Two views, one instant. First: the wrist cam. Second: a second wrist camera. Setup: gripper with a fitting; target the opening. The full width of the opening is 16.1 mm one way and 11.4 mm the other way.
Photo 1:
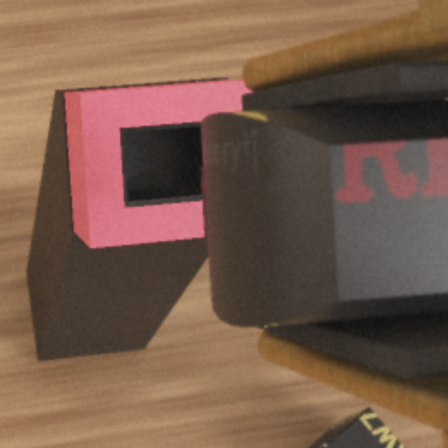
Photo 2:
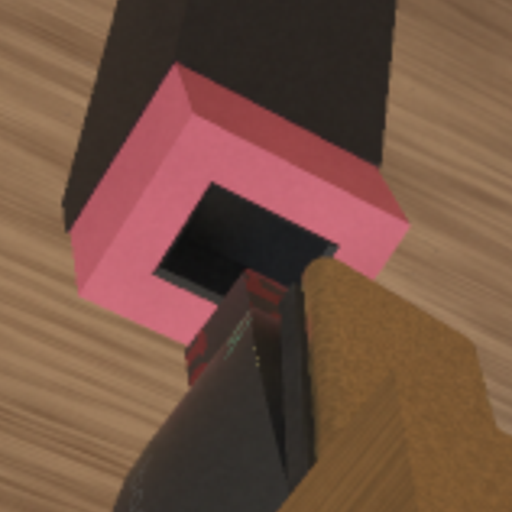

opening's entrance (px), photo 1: (175, 163)
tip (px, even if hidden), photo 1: (245, 201)
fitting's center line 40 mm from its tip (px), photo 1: (395, 214)
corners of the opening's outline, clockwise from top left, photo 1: (125, 132), (220, 124), (224, 193), (129, 202)
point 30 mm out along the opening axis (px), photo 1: (240, 183)
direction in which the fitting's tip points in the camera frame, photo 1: [-0.11, -0.01, 0.99]
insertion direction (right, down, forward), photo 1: [-0.12, -0.11, 0.99]
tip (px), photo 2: (271, 317)
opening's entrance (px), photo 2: (246, 260)
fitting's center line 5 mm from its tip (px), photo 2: (278, 347)
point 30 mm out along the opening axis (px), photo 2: (298, 406)
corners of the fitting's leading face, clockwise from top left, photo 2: (248, 267), (335, 312), (294, 365), (207, 322)
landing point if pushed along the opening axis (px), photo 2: (237, 221)
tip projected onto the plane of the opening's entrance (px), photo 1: (197, 184)
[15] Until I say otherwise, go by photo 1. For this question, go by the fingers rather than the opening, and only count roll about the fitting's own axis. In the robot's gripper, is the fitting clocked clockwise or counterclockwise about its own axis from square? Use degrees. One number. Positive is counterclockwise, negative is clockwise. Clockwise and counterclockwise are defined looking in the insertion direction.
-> 0
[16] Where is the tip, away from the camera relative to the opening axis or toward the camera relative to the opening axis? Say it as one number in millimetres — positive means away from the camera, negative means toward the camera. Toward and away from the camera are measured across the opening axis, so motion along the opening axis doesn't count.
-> 5
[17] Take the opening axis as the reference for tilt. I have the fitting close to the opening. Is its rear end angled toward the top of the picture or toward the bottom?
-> Top
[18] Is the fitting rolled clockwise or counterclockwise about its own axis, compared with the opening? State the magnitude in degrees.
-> clockwise, 1°
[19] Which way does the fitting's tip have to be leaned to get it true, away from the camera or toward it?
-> Toward
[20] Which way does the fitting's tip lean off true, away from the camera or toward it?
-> Away
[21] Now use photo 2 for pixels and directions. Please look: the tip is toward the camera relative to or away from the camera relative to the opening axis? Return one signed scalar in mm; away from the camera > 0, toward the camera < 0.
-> -5
